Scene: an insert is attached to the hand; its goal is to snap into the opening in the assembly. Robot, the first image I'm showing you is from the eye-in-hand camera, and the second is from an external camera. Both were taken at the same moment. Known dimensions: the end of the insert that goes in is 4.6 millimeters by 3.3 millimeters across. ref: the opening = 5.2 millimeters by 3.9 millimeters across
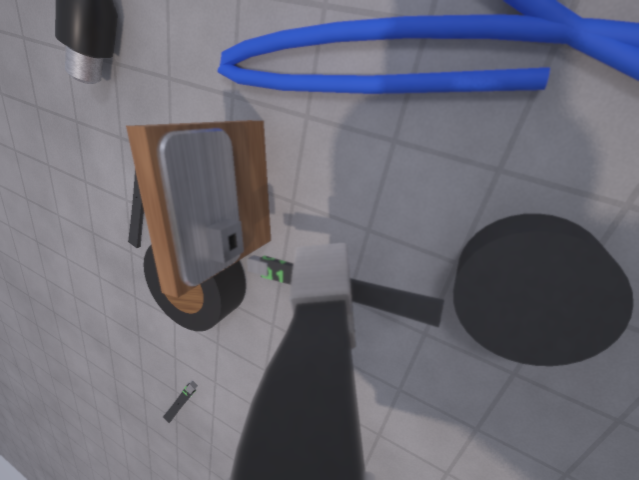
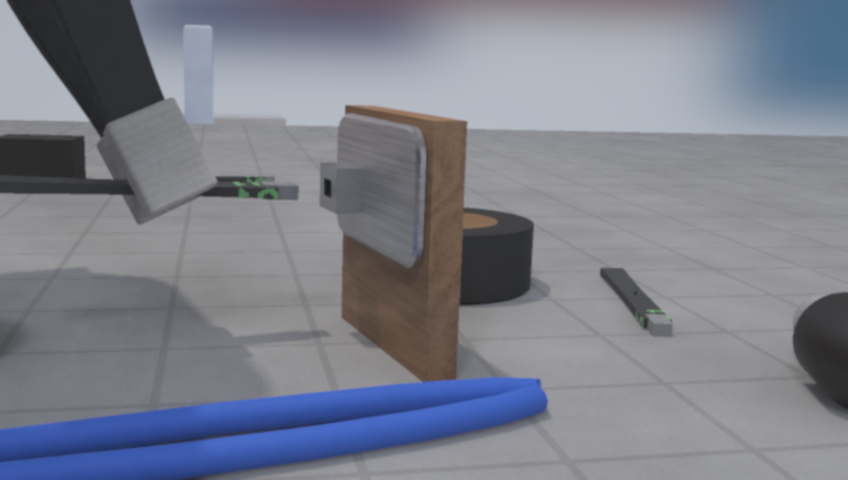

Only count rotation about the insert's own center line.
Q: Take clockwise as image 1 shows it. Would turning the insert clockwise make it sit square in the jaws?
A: no
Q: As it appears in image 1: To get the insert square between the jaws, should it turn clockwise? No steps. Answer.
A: no
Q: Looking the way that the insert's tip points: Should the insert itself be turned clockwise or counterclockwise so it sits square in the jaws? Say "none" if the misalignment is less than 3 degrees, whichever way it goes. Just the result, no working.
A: counterclockwise
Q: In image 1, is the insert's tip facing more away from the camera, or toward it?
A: away
